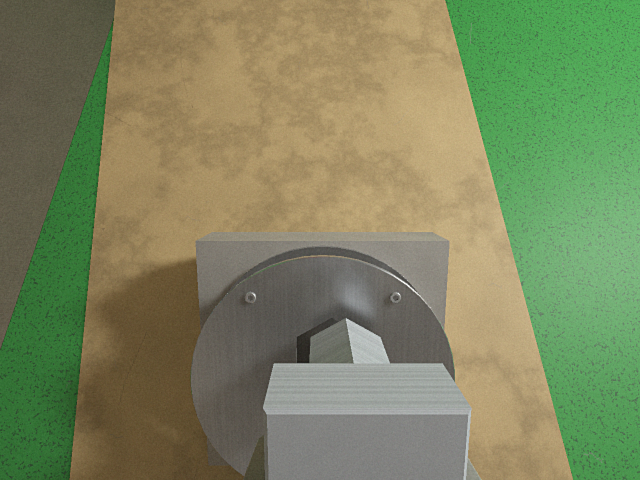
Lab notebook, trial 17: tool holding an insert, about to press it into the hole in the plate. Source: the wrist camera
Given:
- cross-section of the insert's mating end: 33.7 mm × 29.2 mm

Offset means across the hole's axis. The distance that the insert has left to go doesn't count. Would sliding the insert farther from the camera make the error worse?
No
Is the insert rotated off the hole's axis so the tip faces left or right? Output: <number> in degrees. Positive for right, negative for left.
0
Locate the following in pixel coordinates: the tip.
(345, 355)
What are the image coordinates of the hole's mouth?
(331, 356)
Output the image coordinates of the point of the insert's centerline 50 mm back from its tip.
(355, 431)
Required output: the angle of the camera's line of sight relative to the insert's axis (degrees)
26°
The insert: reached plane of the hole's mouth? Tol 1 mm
No
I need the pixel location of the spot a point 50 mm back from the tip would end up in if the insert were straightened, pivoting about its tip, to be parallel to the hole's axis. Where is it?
(355, 431)
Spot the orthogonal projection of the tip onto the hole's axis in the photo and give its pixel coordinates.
(332, 367)
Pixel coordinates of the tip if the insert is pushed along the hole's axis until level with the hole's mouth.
(343, 345)
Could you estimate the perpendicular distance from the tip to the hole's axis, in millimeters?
7.7 mm
